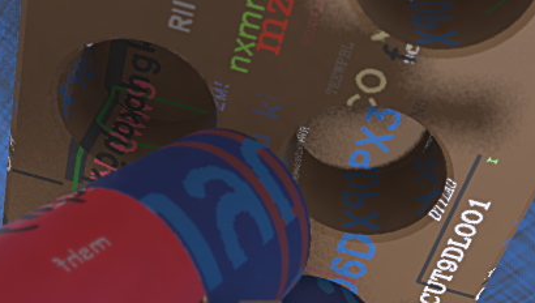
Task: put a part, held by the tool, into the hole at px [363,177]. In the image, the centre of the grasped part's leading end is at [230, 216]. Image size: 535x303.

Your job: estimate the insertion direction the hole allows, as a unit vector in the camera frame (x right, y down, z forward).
[0.12, -0.43, 0.90]
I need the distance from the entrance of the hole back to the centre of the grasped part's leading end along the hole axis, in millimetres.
17
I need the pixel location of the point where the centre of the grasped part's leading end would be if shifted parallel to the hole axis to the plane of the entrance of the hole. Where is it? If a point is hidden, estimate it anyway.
[248, 141]
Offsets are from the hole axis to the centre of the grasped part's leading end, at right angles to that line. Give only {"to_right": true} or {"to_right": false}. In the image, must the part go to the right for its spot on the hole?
{"to_right": true}
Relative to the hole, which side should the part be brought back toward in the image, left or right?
Right
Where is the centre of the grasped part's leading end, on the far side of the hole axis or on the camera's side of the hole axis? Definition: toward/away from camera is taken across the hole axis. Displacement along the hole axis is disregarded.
camera's side
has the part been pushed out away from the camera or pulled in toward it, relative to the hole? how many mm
pulled in toward the camera, 4 mm
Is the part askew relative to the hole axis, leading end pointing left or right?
right
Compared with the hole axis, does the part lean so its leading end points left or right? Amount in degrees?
23 deg right
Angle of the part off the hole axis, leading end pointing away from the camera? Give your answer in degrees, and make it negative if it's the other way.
16
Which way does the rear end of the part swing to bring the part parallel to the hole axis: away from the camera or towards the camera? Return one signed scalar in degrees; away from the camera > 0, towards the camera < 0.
16
